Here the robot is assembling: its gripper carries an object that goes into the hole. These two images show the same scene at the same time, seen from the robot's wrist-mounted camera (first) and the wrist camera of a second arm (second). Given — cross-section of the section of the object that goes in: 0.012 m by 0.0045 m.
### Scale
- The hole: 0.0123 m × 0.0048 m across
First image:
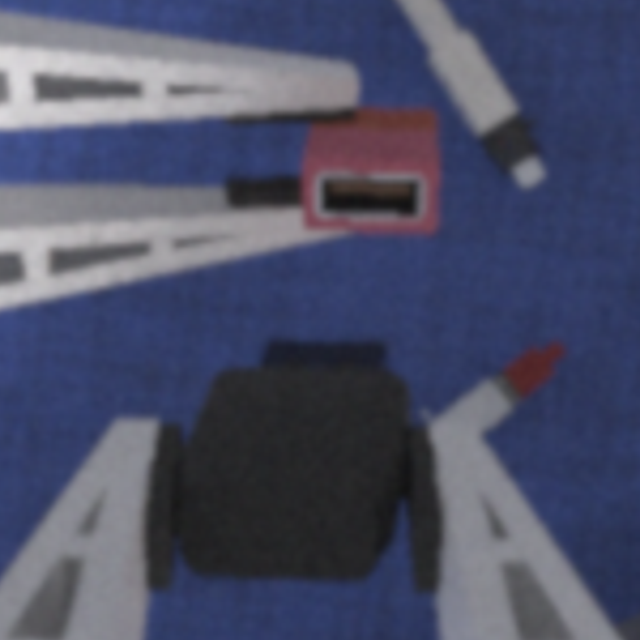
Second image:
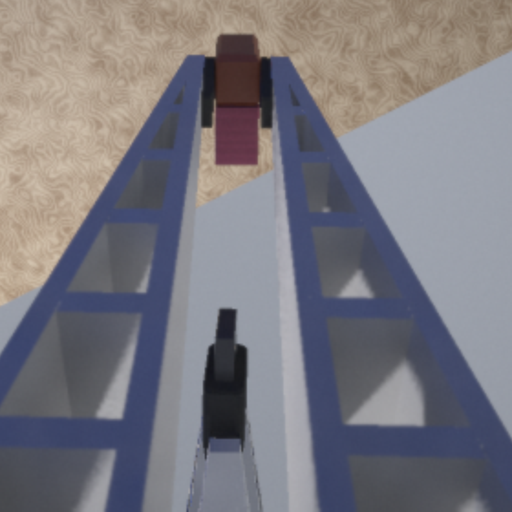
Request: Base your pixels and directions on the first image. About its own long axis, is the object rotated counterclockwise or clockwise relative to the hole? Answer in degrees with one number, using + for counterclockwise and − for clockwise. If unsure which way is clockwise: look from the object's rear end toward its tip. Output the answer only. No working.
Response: 4

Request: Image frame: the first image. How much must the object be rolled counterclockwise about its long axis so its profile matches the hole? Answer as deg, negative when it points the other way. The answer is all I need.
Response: -4

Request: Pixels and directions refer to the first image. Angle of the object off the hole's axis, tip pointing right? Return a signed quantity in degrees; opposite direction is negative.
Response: 5

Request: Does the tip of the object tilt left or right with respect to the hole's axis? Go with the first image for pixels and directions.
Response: Right

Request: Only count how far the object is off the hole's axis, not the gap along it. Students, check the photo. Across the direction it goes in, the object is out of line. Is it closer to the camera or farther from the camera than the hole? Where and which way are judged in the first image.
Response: Farther

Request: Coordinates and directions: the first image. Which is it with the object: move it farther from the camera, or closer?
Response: Move it closer to the camera, 2 mm.

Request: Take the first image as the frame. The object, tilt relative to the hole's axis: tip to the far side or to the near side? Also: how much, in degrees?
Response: 0°

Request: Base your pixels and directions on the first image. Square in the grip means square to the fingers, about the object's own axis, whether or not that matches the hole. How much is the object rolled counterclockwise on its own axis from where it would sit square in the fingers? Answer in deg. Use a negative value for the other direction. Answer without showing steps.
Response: 4
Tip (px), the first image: (327, 360)
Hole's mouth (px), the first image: (370, 196)
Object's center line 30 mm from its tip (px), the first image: (283, 510)
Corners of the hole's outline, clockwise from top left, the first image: (320, 176), (421, 179), (419, 217), (319, 213)
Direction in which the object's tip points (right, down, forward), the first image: [0.13, -0.46, 0.88]
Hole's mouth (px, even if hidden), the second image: (236, 148)
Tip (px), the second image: (226, 322)
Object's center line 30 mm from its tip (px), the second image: (225, 427)
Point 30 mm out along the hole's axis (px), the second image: (234, 264)
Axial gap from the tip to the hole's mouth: 44 mm
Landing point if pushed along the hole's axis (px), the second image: (228, 154)
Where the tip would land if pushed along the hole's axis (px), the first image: (343, 209)
